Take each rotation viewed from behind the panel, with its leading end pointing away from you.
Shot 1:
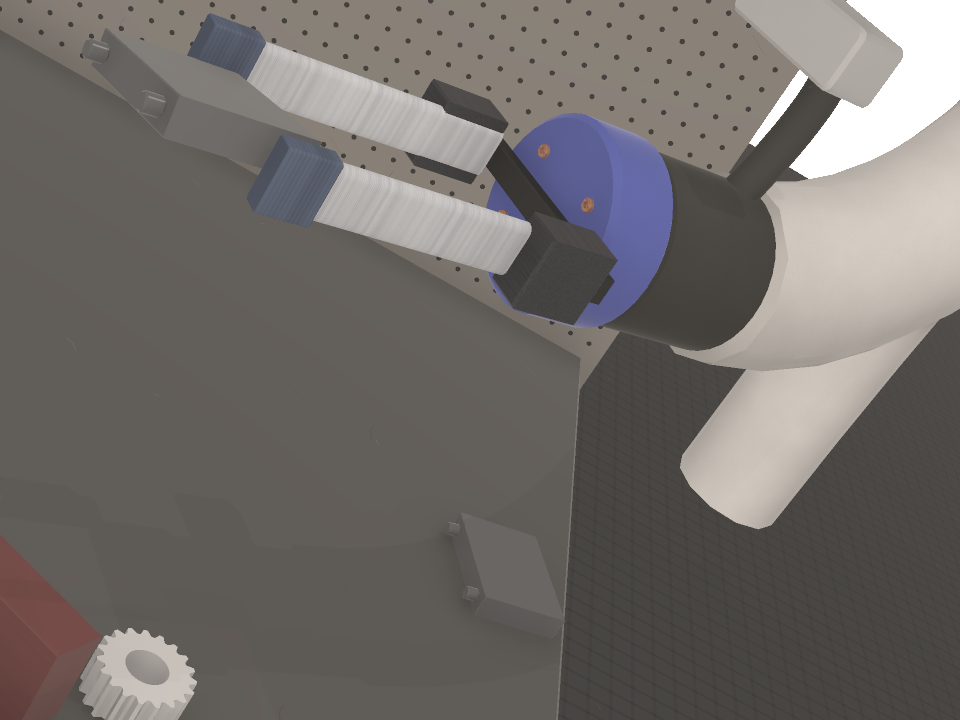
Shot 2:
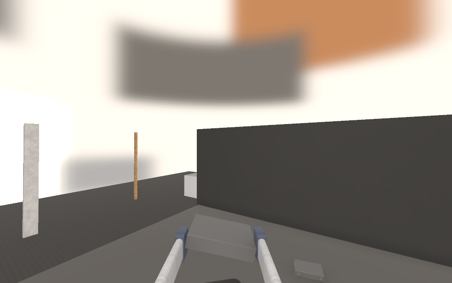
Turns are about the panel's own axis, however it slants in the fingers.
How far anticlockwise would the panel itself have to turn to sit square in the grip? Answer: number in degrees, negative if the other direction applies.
12
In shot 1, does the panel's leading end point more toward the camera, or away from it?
Toward
